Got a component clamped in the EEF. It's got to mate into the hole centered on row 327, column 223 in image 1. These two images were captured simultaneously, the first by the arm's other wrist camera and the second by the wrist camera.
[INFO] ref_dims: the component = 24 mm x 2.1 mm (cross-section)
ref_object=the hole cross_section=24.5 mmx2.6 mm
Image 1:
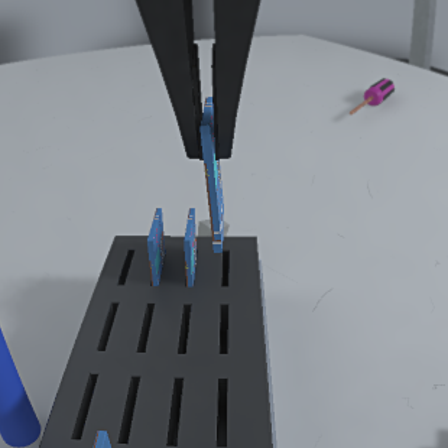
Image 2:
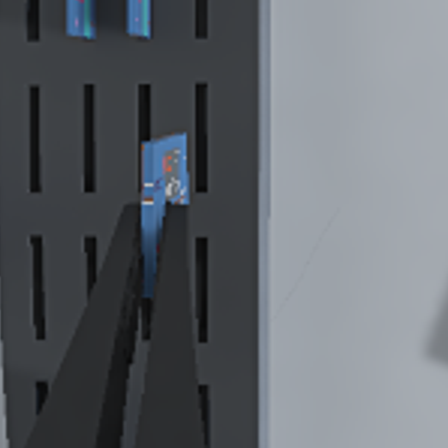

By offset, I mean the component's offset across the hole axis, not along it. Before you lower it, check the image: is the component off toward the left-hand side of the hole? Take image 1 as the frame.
Yes
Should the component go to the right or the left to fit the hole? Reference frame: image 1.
It should go to the right.
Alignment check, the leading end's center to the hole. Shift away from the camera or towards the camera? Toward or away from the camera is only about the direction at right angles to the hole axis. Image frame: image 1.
away
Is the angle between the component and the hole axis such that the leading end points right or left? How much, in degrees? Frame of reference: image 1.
4° right
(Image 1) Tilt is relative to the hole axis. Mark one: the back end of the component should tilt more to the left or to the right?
right
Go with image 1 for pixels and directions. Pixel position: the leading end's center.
(219, 228)
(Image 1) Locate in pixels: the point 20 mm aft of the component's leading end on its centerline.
(212, 157)
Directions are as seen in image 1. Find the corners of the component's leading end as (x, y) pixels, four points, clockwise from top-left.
(216, 207), (223, 206), (222, 253), (213, 253)
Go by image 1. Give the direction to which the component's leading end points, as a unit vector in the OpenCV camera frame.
[0.08, 0.87, 0.48]
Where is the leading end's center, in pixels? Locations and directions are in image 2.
(181, 198)
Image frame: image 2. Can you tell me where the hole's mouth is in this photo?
(200, 138)
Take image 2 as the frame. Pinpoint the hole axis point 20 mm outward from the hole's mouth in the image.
(194, 142)
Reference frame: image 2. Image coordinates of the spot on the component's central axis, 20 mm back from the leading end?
(162, 212)
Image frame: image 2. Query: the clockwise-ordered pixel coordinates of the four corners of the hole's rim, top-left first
(194, 83), (206, 83), (206, 192), (195, 192)
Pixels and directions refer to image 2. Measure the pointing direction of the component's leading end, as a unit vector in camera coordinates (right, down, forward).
[0.07, -0.14, 0.99]
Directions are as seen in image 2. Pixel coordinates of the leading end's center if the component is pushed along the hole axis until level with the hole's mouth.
(197, 178)
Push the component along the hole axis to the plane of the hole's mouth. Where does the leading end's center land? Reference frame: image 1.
(221, 346)
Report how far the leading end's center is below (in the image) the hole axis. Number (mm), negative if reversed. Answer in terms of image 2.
9
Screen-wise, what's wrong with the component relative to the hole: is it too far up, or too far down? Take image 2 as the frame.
It's too far down on the screen.
